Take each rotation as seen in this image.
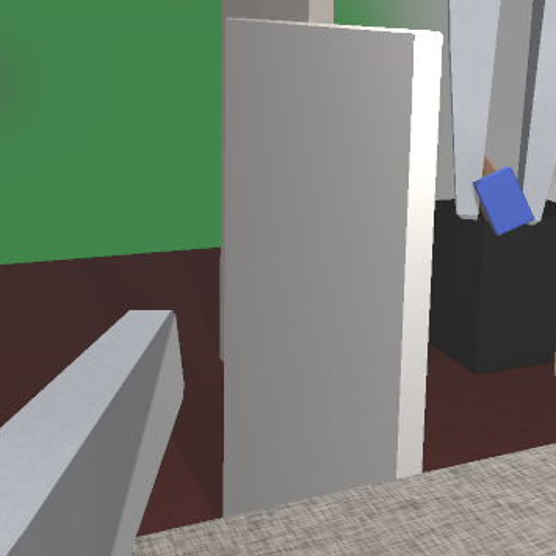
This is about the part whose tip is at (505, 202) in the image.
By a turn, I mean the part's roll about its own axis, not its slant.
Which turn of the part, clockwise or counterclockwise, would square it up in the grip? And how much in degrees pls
29° clockwise
